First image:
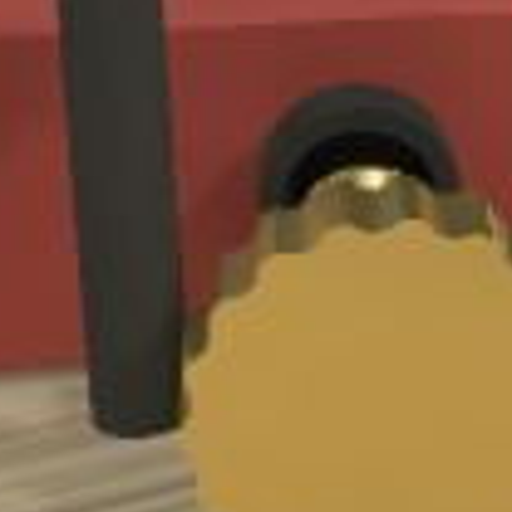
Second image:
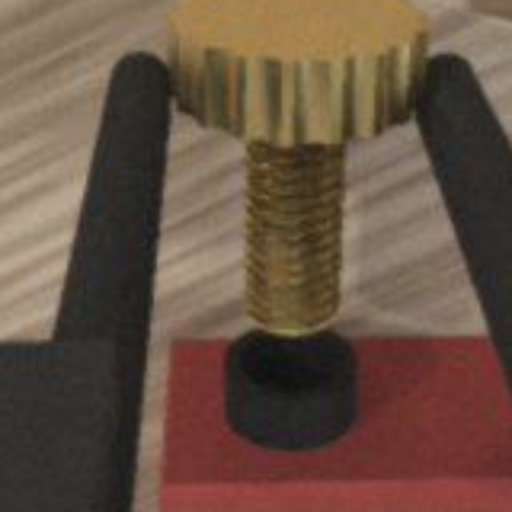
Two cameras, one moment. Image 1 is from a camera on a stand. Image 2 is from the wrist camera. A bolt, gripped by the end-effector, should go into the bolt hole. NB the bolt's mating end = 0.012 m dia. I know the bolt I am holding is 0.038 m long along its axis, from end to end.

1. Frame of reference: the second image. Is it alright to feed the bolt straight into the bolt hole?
Yes. It's lined up and straight, so guide it straight in.
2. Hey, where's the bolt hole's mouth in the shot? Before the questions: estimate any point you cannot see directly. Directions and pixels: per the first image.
(361, 205)
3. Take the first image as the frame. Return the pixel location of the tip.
(366, 233)
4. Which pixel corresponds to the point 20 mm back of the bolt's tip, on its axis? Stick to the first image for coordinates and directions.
(379, 323)
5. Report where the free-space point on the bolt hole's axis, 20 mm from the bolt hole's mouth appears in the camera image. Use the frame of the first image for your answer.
(373, 290)
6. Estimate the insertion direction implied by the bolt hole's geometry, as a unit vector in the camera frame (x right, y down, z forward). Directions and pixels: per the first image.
[-0.05, -0.36, 0.93]
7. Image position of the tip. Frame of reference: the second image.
(292, 310)
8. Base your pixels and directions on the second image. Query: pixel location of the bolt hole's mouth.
(291, 359)
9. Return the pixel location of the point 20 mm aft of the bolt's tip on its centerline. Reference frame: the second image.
(295, 162)
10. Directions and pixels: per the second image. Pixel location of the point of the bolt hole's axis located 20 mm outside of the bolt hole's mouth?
(295, 217)
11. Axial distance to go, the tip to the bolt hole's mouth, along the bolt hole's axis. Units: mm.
7.2 mm
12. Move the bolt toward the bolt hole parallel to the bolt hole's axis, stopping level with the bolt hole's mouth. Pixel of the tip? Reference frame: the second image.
(290, 360)
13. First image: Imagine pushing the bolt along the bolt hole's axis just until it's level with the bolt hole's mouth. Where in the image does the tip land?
(362, 204)
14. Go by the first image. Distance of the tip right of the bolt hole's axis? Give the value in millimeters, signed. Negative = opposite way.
0.1
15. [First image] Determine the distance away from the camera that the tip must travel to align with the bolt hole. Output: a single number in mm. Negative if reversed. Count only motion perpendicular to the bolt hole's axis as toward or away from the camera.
0.0
